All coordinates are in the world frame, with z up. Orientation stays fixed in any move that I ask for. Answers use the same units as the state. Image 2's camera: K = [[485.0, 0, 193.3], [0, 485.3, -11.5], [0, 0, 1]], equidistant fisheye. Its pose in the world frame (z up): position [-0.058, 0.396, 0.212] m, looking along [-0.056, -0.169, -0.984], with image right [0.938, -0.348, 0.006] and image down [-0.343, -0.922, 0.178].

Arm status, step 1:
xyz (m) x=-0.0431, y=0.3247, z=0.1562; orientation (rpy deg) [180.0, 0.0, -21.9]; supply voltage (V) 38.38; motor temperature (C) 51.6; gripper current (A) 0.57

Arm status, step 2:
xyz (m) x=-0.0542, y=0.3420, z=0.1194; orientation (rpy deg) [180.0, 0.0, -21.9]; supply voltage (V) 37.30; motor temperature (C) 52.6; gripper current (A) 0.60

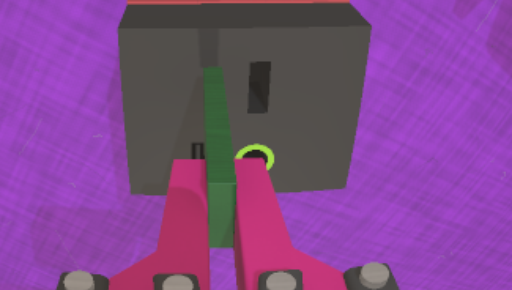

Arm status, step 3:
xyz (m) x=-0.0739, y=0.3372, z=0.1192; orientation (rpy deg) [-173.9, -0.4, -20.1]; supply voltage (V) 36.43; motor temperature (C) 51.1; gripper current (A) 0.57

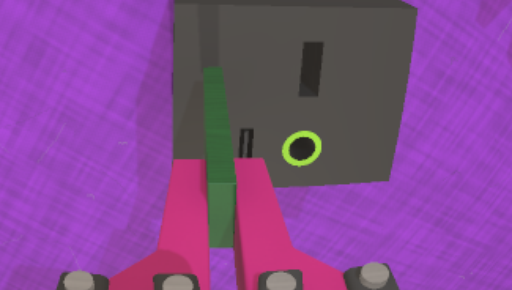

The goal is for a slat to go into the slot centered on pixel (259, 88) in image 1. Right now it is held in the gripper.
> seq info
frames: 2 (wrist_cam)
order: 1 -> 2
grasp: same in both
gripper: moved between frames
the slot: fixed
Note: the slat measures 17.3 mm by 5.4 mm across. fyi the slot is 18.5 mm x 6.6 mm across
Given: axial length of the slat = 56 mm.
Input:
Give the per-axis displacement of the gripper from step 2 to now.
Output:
x=-0.0197, y=-0.0048, z=-0.0002
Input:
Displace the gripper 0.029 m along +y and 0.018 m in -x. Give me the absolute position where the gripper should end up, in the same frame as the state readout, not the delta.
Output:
x=-0.0919, y=0.3662, z=0.1192
